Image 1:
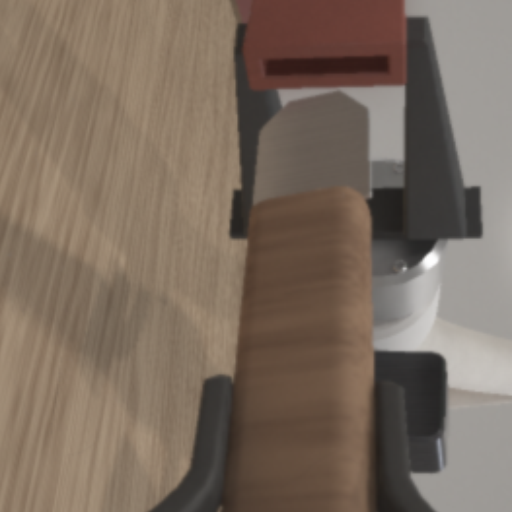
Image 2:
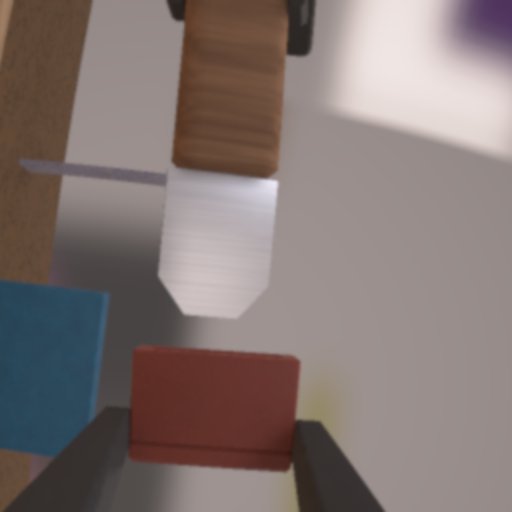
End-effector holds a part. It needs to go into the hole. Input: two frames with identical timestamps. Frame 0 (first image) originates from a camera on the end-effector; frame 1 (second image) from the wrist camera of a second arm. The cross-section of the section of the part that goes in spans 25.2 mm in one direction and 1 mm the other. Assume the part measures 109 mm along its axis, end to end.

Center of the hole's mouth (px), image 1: (324, 67)
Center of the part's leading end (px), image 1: (314, 96)
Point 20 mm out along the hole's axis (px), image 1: (319, 127)
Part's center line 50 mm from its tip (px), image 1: (307, 279)
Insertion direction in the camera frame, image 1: [0.07, -0.78, 0.63]
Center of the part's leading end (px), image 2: (210, 316)
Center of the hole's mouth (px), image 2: (217, 352)
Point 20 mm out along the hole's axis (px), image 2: (222, 264)
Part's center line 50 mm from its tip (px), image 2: (229, 101)
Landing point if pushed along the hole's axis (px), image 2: (208, 352)
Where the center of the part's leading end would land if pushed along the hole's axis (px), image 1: (316, 73)
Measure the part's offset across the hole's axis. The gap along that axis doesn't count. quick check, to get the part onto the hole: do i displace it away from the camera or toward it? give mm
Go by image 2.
away from the camera, 2 mm
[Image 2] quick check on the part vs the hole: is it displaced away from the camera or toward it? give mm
toward the camera, 2 mm
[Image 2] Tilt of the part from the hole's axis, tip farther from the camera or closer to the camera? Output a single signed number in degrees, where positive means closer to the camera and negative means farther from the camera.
-2
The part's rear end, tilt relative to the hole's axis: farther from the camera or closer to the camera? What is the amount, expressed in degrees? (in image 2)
Closer, 2°
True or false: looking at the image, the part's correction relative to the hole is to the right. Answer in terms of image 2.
True
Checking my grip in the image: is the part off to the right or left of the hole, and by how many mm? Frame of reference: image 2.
Left, 2 mm
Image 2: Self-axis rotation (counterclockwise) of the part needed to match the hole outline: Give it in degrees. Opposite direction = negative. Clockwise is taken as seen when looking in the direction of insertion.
-13
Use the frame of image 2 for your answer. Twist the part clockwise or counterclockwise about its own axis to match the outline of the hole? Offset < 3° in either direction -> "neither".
Clockwise
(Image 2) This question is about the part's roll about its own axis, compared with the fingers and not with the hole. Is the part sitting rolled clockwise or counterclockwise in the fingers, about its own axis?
Counterclockwise
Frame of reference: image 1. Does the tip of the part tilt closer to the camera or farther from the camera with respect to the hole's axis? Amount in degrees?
Closer, 1°
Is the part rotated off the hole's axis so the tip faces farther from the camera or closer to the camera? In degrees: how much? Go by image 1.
Closer, 1°
